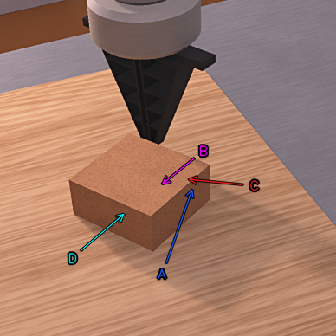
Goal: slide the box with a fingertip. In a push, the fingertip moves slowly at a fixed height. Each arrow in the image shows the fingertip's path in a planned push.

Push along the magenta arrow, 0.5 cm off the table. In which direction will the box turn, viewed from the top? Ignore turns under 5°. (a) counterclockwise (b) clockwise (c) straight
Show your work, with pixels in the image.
The push goes from (194, 158) to (162, 183).
In the image, it goes mostly left.
The center of mass is at (141, 189). Projected to the push's height, it's at (141, 200).
The push's line passes through the center of mass.
Pushing left, through the center of mass, slides it with almost no turn.
Answer: c
